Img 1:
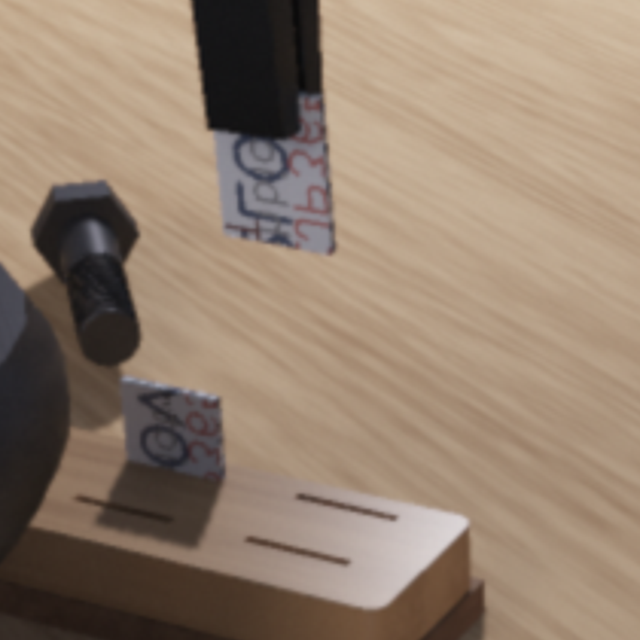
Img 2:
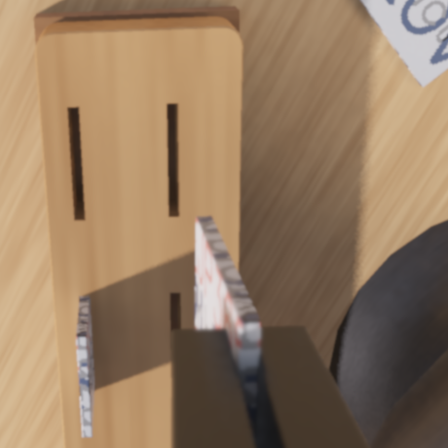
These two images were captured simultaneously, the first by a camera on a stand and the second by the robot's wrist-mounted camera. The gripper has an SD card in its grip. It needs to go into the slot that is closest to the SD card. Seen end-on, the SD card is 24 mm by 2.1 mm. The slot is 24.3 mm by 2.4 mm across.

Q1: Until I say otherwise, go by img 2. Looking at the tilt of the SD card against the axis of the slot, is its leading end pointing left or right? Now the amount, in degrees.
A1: left, 3°
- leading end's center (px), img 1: (279, 244)
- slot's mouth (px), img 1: (297, 550)
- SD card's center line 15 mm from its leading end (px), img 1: (273, 172)
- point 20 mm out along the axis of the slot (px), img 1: (292, 463)
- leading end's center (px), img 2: (202, 297)
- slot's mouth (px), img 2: (173, 161)
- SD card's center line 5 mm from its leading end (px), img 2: (208, 313)
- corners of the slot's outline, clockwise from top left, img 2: (166, 103), (178, 103), (179, 216), (168, 217)
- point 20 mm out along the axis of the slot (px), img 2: (179, 191)
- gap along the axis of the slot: 67.4 mm
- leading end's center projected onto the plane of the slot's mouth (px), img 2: (173, 162)
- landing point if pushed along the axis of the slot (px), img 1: (296, 550)
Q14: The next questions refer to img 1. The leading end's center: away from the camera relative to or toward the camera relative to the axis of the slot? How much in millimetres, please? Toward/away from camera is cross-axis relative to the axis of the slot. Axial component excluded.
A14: away, 0.1 mm
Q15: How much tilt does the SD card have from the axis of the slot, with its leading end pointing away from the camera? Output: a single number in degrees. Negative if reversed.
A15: 3
